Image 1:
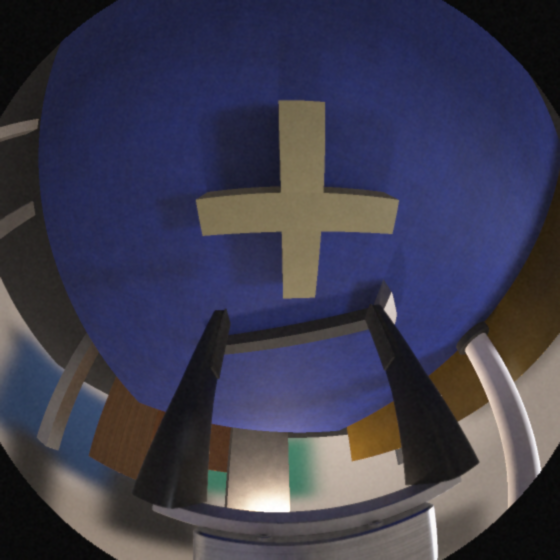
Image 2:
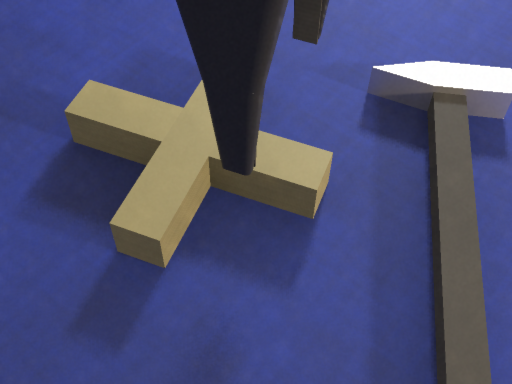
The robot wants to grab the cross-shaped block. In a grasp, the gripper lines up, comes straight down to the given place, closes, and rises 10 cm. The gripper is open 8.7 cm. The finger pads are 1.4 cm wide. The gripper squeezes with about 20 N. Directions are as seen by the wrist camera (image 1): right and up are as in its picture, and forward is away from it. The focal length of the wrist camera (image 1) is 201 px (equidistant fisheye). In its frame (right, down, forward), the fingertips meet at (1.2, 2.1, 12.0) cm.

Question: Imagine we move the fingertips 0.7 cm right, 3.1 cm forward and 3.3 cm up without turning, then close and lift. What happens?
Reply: The fingers miss it, and close on air.

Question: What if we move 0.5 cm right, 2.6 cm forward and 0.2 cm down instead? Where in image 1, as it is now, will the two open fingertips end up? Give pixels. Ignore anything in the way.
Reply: (244, 313) and (359, 309)

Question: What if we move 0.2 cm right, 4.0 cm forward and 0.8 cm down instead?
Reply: (243, 317) and (348, 314)

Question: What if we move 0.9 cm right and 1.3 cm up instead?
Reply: (242, 295) and (379, 290)

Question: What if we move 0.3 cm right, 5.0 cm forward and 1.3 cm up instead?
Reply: (247, 290) and (347, 287)
